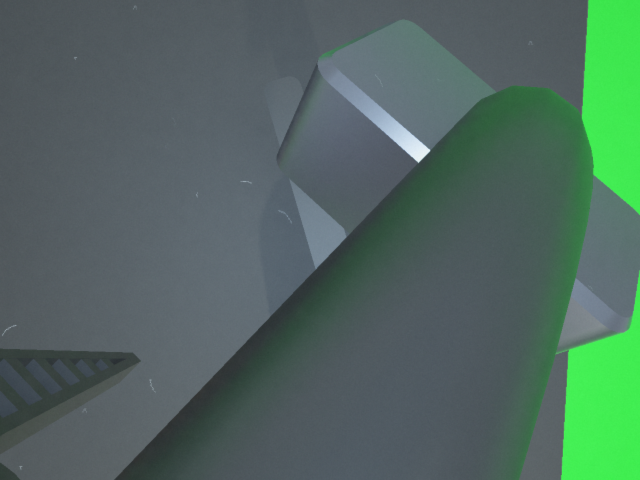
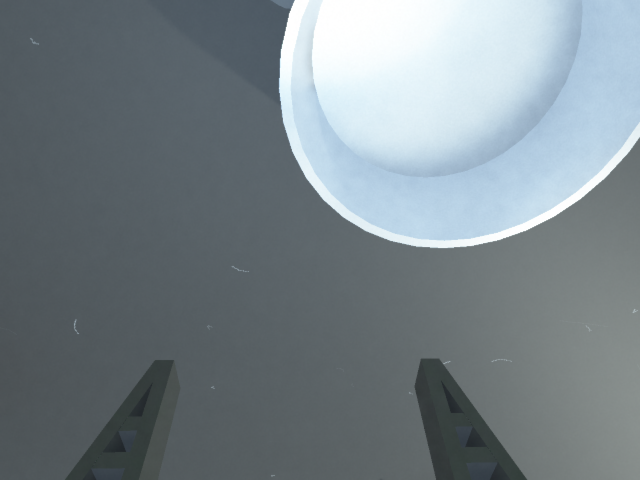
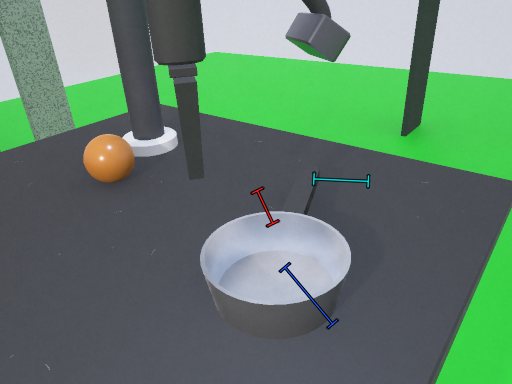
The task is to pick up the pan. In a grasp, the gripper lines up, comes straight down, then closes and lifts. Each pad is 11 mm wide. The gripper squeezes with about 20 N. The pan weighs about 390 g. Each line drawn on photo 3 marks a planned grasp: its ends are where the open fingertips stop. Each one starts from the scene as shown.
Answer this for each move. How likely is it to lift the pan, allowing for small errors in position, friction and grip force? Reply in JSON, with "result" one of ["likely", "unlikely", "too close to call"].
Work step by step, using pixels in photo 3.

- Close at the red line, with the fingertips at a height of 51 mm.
Open fingertips: (257, 190) and (272, 223)
Way in: clear.
Between the pads: nothing. They close 9 mm short of it.
Answer: {"result": "unlikely"}

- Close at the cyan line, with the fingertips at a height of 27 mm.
Open fingertips: (313, 178) and (368, 181)
Way in: a finger hits the pan at (314, 168).
Answer: {"result": "unlikely"}
